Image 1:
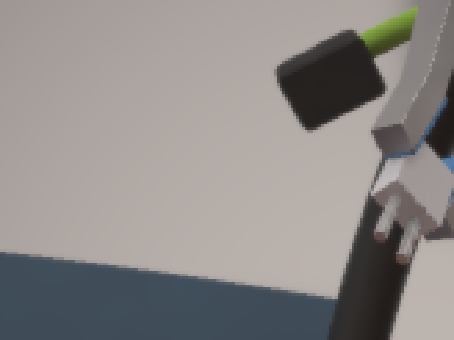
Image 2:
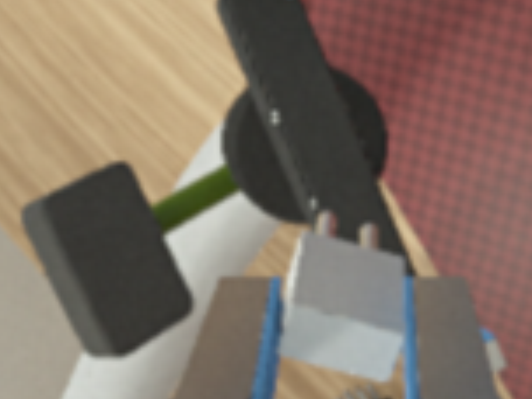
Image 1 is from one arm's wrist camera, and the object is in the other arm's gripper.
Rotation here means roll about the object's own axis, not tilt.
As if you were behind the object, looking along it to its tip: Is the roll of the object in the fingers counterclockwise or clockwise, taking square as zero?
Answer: Clockwise

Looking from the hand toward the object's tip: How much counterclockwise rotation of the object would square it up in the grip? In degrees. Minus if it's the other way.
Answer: 18

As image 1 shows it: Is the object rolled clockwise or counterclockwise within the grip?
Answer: Counterclockwise

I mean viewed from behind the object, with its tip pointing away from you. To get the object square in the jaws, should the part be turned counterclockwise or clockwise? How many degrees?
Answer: Counterclockwise, 18°
